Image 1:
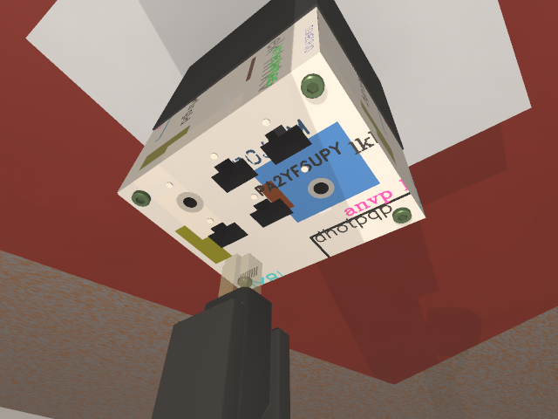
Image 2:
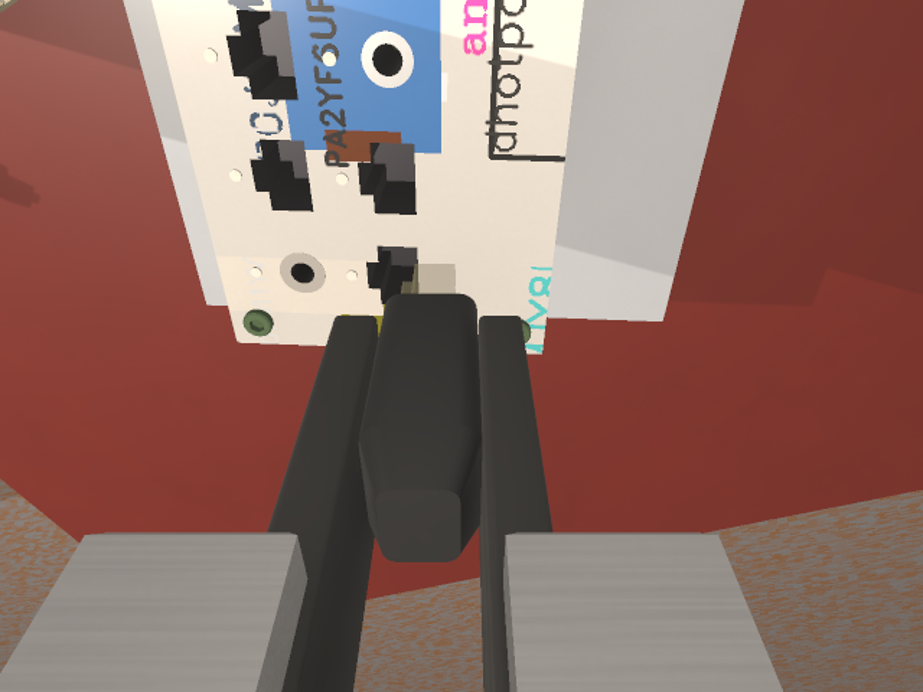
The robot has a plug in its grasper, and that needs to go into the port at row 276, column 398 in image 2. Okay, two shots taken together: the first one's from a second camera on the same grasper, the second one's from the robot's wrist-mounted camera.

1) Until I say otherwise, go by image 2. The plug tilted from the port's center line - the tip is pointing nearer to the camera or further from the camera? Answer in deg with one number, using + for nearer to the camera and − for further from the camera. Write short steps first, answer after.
If it were straight, the plug would be seen about 32° from end-on
It's seen about 30° from end-on
Its rear end leans 32 - 30 = 2° nearer to the camera, so its tip points further from the camera
Answer: -2
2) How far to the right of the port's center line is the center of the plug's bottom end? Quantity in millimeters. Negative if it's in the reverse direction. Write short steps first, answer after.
Tip at (435, 293), port at (398, 276)
Gap along the axis ≈ 7.9 mm
Pushed straight in, it lands at (439, 270)
Its miss has a component of 38.3 px to the right
Scale that way ≈ 5.5 px/mm
Offset = 38.3 / 5.5 = 7.0 mm
Answer: 7.0
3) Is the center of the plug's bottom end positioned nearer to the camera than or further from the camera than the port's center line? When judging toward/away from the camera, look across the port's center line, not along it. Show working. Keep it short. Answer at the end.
Image 2: tip at (435, 293), port at (398, 276)
Image 1: tip at (242, 264), port at (227, 235)
Let g be the gap along the axis, d the offset away from image 2's camera, and s the offset to the right in image 2
s ≈ 7.0 mm
In image 2 it looks 1.3 mm out along the axis: 0.52 g + 0.85 d - 0.05 s = 1.3
In image 1 it looks 8.3 mm out along the axis: 0.74 g + 0.42 d + 0.53 s = 8.3
Solving: g = 7.8 mm, d = -2.8 mm
Answer: Nearer
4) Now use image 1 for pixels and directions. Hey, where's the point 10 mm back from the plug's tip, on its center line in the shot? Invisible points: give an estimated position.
(239, 290)
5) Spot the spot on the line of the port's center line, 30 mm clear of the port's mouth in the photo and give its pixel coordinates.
(211, 314)
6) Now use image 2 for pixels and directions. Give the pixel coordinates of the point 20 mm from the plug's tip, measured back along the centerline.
(430, 363)
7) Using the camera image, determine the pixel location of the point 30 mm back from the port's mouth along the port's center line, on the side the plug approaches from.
(372, 381)
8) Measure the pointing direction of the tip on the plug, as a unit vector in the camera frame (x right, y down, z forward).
[0.00, -0.57, 0.82]
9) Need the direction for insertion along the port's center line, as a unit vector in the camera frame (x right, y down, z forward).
[0.04, -0.59, 0.80]
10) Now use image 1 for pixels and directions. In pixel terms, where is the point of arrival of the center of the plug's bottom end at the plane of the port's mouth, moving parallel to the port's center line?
(245, 246)
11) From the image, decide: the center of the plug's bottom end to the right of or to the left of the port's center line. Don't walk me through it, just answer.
Right
